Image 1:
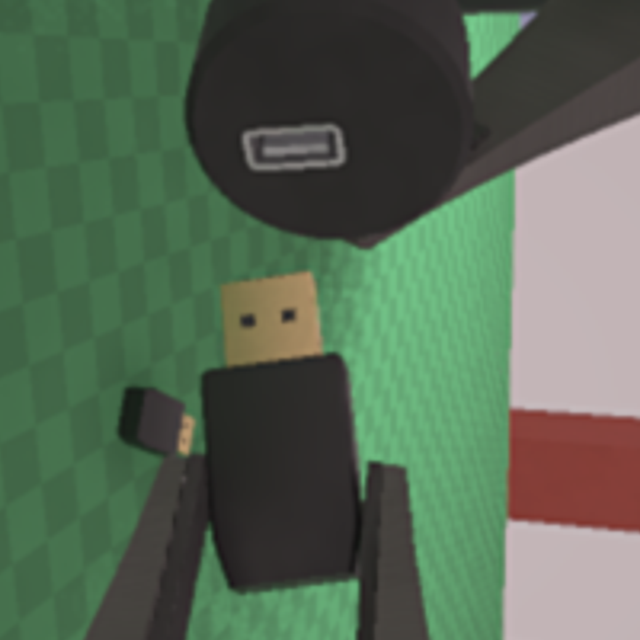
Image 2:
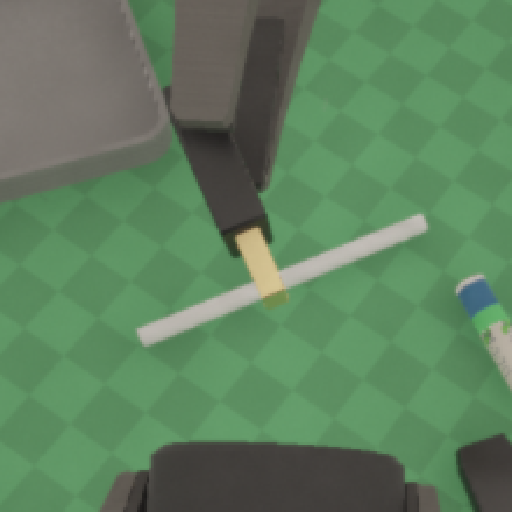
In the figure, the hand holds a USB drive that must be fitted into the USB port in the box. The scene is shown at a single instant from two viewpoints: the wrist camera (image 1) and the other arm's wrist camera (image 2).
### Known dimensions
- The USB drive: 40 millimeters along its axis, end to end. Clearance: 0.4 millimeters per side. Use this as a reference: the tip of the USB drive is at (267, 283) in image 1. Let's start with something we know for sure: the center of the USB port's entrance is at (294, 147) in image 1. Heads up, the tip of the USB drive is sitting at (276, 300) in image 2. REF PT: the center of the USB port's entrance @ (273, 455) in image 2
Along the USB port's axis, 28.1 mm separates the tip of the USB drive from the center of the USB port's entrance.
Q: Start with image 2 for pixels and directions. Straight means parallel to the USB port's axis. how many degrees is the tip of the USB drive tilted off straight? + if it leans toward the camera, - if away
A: -3°
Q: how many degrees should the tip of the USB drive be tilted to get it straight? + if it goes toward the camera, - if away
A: +3°
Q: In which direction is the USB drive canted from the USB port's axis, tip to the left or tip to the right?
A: right
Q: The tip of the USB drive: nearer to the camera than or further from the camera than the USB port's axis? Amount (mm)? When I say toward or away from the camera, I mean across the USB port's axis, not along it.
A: further, 1 mm
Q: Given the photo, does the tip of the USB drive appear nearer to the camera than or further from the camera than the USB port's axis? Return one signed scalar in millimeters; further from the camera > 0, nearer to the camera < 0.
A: 1
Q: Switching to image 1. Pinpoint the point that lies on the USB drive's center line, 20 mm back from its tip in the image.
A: (281, 430)
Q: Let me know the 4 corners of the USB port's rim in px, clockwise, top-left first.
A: (247, 135), (334, 129), (339, 159), (254, 165)
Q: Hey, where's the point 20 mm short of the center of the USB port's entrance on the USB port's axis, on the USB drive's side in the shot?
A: (282, 236)
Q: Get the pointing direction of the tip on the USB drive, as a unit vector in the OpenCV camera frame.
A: [-0.11, -0.96, 0.27]
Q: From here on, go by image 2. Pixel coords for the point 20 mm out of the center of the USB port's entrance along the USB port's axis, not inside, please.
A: (279, 343)
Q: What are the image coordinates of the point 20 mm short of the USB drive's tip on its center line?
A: (231, 198)
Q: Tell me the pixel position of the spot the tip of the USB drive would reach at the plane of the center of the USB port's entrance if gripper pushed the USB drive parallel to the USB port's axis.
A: (267, 455)
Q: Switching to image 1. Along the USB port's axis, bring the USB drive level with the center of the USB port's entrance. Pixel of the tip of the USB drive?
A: (286, 155)
